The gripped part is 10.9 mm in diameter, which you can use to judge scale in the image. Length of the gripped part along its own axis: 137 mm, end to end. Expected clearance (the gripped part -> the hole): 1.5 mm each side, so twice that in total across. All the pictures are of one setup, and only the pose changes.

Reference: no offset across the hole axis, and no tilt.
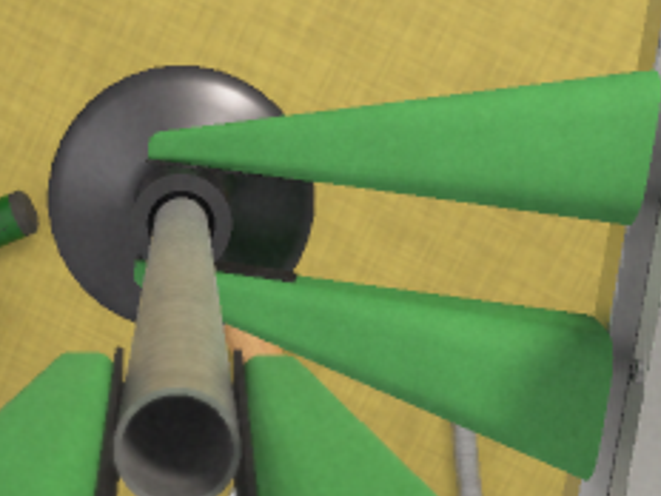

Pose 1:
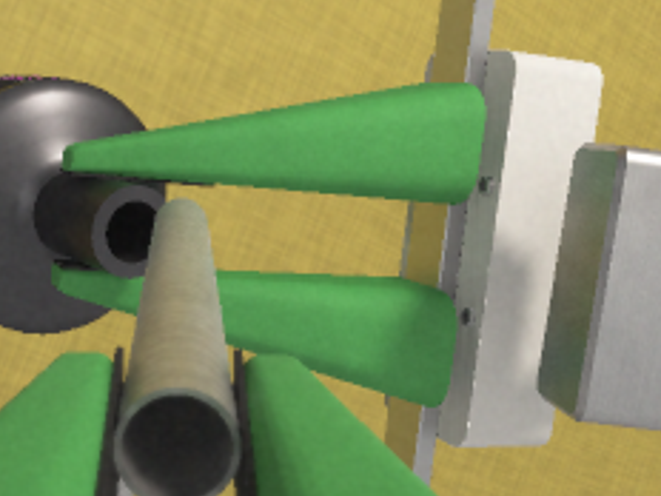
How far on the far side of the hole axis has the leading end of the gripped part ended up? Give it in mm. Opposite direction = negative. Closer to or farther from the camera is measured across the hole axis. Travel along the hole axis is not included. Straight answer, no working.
-1
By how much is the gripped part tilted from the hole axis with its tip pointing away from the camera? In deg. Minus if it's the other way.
30

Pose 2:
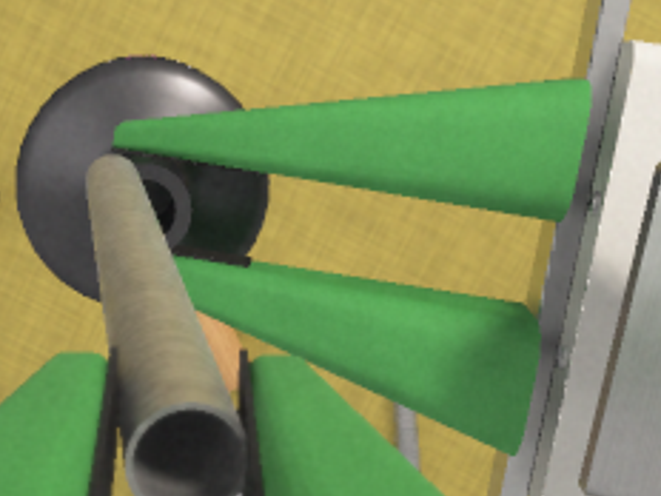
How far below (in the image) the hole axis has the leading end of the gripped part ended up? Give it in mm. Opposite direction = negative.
-9
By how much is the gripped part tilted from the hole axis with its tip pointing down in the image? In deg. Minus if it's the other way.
-3

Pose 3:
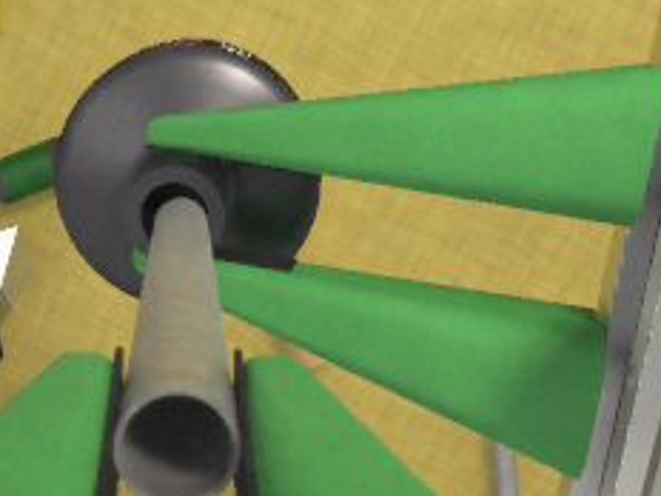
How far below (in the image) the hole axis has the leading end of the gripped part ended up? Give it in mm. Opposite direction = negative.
2
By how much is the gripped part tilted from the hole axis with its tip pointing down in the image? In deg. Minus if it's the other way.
5

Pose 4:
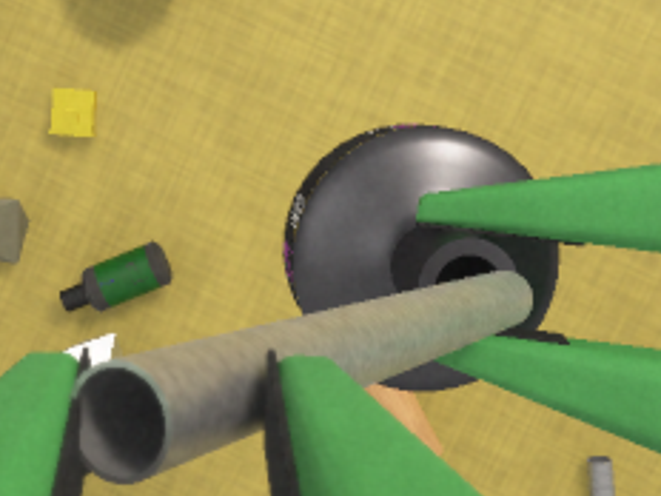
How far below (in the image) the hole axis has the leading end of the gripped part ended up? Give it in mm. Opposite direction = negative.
0
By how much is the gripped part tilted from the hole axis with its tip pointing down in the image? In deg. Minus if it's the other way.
4
